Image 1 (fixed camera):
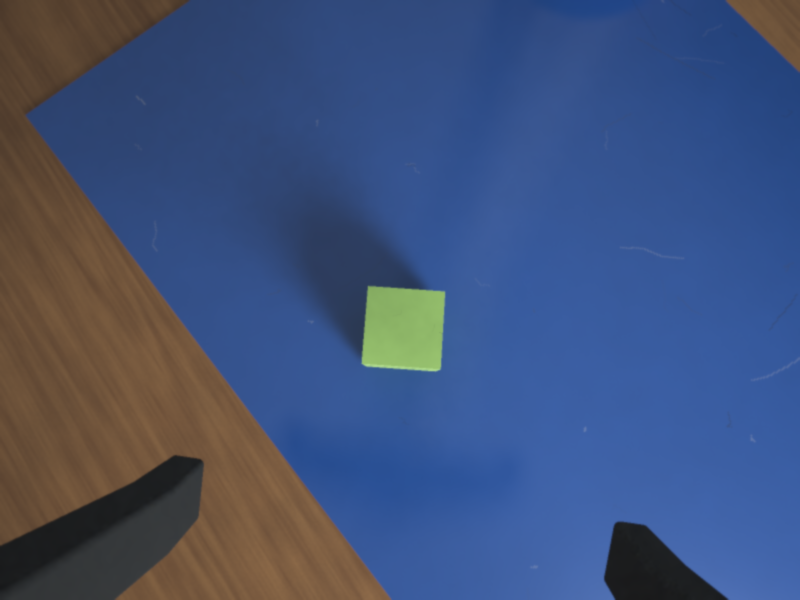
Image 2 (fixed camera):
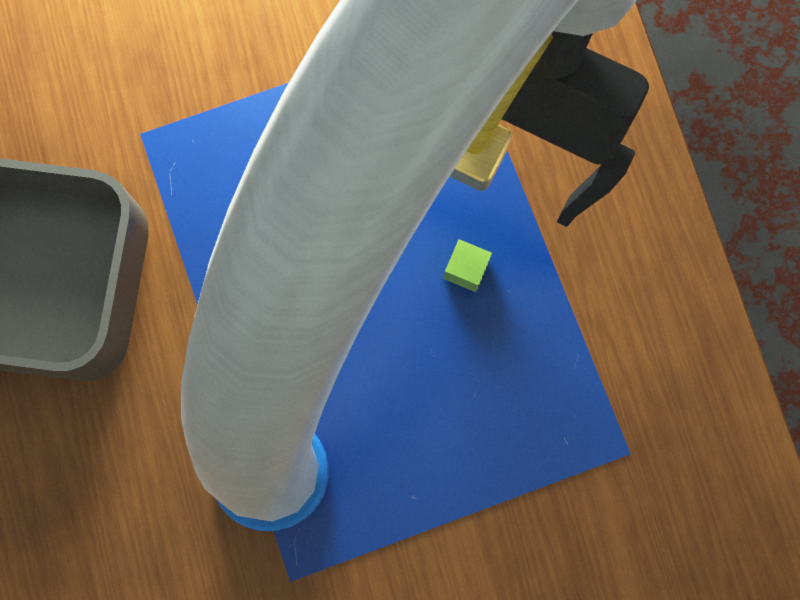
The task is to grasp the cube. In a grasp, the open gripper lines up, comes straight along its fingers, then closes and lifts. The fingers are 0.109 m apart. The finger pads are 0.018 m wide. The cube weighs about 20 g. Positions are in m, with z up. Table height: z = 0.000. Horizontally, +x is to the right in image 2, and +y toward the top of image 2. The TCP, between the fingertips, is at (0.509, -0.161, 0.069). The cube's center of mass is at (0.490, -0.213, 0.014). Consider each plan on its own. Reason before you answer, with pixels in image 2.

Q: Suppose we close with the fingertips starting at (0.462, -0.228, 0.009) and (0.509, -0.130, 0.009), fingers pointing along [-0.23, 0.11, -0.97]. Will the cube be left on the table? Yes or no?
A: Open fingertips: (432, 285) and (489, 168)
Their height above the table: 0.009 m
Way in: clear.
The fingers overlap it by 0.022 m from their tips.
They meet a corner or a slope.
That's too steep for friction to hold.
Answer: Yes

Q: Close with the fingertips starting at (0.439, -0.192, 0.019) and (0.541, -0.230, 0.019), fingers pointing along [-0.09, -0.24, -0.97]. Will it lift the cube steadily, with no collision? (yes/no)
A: Open fingertips: (404, 238) and (533, 284)
Their height above the table: 0.019 m
Way in: clear.
The fingers overlap it by 0.012 m from their tips.
Width at the pads: 0.028 m
Once gripped, the pads press on it head-on.
Weight: about 20 g
Center of mass: (467, 266)
The pads can hold that.
Answer: yes

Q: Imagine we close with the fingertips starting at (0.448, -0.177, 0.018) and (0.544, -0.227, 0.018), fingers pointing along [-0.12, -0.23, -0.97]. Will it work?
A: Open fingertips: (414, 221) and (536, 281)
Their height above the table: 0.018 m
Way in: clear.
The fingers overlap it by 0.010 m from their tips.
Width at the pads: 0.028 m
Once gripped, the pads press on it head-on.
Weight: about 20 g
Center of mass: (467, 266)
The pads can hold that.
Answer: Yes.

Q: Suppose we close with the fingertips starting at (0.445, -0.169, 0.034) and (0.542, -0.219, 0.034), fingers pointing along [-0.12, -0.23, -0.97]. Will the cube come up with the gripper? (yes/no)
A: Open fingertips: (411, 205) and (536, 267)
Their height above the table: 0.034 m
Way in: clear.
Between the pads: nothing. They close 0.006 m short of it.
Answer: no

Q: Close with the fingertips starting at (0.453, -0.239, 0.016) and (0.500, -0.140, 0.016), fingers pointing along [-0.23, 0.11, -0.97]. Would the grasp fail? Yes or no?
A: Open fingertips: (421, 296) and (479, 177)
Their height above the table: 0.016 m
Way in: clear.
The fingers overlap it by 0.015 m from their tips.
They meet a corner or a slope.
That's too steep for friction to hold.
Answer: Yes

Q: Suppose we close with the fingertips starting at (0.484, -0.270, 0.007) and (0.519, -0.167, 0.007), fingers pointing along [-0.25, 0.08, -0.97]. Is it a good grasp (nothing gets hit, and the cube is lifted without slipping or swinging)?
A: Open fingertips: (460, 337) and (502, 212)
Their height above the table: 0.007 m
Way in: clear.
The fingers overlap it by 0.021 m from their tips.
Width at the pads: 0.028 m
Once gripped, the pads press on it head-on.
Weight: about 20 g
Center of mass: (467, 266)
The pads can hold that.
Answer: Yes
